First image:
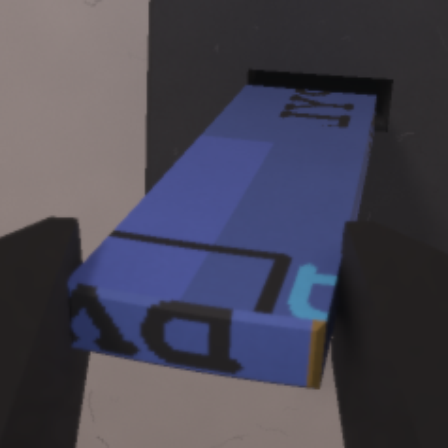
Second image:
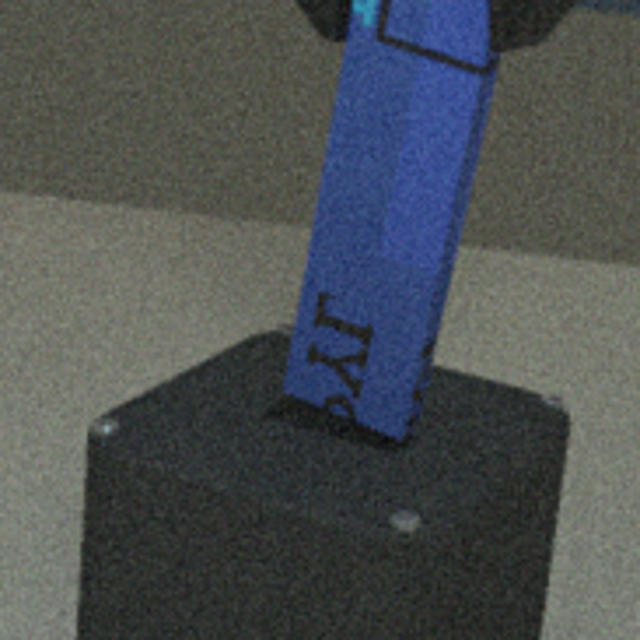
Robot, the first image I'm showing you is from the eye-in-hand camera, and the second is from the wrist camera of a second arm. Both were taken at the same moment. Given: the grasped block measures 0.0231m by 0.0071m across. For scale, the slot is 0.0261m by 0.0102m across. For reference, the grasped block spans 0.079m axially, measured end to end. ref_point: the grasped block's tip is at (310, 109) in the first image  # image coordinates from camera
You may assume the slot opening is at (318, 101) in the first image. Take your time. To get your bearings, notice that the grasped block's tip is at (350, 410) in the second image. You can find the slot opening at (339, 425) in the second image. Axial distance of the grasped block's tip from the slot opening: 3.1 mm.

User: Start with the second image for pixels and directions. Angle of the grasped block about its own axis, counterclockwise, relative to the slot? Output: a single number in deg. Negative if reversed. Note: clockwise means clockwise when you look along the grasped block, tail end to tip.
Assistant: +2
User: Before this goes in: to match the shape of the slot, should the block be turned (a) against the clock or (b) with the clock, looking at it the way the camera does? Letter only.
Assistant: b
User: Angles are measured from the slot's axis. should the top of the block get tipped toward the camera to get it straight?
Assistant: no
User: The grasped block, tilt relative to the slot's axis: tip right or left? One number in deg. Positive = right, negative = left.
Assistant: -5
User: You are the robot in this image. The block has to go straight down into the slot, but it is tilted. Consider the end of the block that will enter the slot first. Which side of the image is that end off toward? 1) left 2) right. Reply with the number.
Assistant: 1
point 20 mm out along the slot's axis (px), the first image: (319, 144)
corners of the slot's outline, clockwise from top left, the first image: (248, 69), (393, 79), (387, 131), (245, 121)
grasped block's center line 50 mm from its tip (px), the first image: (254, 217)
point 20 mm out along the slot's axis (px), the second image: (350, 316)
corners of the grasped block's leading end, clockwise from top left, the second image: (287, 393), (303, 381), (413, 426), (399, 440)
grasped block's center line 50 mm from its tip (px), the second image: (404, 143)
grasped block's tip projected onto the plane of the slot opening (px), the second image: (348, 426)
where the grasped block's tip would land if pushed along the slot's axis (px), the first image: (310, 103)
